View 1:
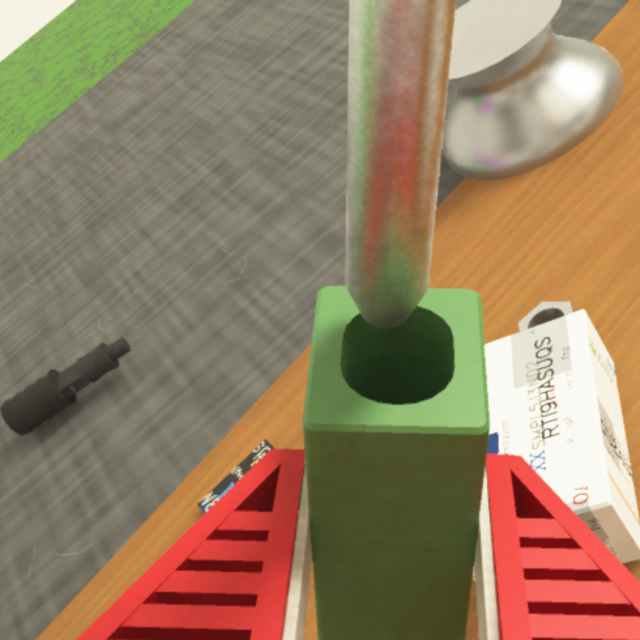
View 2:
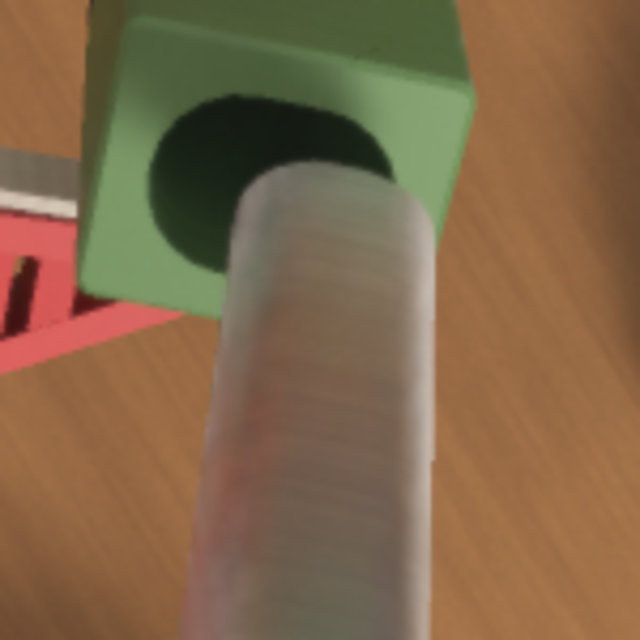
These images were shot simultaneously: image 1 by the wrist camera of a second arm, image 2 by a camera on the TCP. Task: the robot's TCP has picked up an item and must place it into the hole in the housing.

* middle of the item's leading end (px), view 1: x=385, y=303
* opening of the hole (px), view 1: x=397, y=351
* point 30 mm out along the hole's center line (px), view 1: x=405, y=5
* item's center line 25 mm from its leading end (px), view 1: x=400, y=30
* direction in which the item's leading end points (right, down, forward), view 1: [-0.04, 0.68, 0.73]
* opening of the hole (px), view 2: x=272, y=193
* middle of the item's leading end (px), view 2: x=336, y=204
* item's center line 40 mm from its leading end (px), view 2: x=306, y=603
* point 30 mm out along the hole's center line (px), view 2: x=290, y=457
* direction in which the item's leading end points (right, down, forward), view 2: [0.07, -0.62, 0.78]
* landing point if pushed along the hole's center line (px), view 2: x=334, y=183
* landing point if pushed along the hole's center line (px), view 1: x=385, y=328
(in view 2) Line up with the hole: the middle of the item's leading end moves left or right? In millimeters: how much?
left, 3.2 mm
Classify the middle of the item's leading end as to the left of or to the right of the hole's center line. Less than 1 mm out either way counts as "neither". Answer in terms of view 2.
right
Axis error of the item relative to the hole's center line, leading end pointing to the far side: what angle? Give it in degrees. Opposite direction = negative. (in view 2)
-1
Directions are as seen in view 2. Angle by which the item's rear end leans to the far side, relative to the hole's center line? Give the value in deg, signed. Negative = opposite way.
1
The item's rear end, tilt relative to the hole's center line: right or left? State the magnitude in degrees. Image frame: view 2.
left, 4 degrees
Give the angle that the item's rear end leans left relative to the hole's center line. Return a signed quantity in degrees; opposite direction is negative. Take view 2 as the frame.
4
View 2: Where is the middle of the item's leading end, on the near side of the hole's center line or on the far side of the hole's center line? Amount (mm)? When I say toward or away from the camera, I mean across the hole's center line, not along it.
near side, 0.2 mm
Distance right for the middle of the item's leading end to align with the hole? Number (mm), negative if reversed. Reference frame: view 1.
1.1
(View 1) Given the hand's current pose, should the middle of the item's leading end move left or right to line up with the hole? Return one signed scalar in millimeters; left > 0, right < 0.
-1.1
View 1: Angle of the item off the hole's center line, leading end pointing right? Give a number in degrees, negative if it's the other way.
-2
